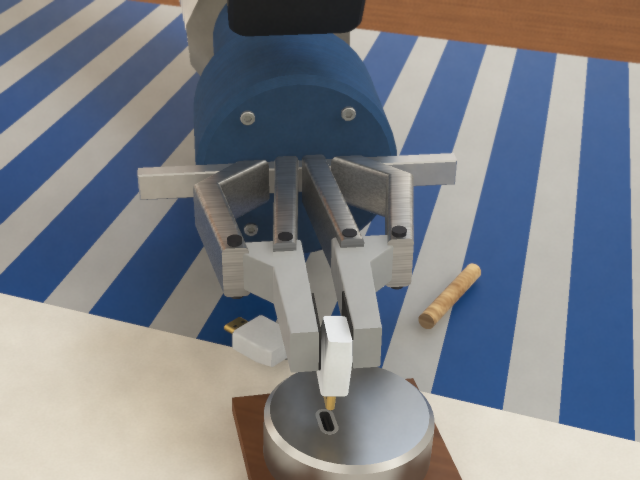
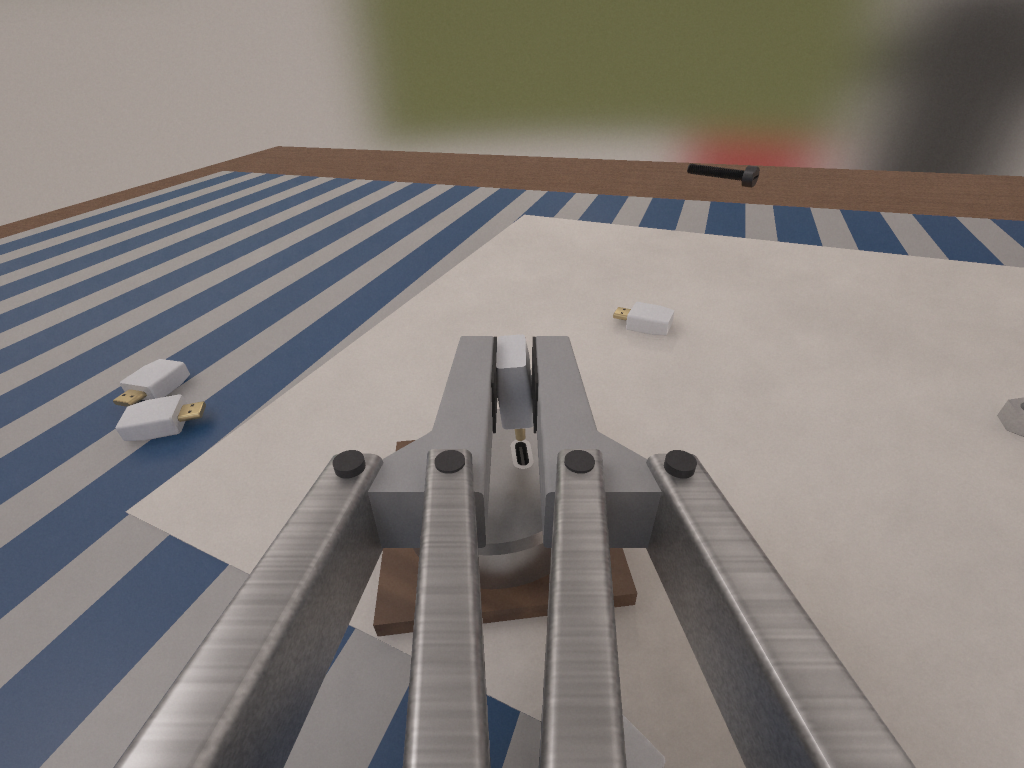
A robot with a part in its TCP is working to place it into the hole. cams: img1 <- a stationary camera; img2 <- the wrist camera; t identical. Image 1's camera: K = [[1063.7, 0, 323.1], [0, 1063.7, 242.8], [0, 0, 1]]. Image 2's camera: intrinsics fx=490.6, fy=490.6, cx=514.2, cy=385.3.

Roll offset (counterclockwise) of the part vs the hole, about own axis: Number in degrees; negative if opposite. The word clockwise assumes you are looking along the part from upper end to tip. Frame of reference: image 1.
-6

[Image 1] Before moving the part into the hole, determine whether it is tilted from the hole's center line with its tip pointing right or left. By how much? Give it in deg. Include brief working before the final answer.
Tip at [328, 401]
20 mm back along its center line: [336, 341]
If it were straight, that would be at [332, 343]
The difference has a component of 3.7 px right
At about 3.72 px/mm, that's 3.7 / 3.72 = 1.0 mm
Its upper end leans asin(1.0 / 20) = 3° that way, so its tip points left
Final answer: left, 3°
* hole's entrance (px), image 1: [326, 421]
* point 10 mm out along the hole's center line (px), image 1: [328, 393]
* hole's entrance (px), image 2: [521, 453]
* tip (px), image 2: [520, 430]
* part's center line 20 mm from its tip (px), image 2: [513, 365]
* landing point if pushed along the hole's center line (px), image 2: [521, 451]
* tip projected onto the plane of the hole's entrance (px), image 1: [327, 422]
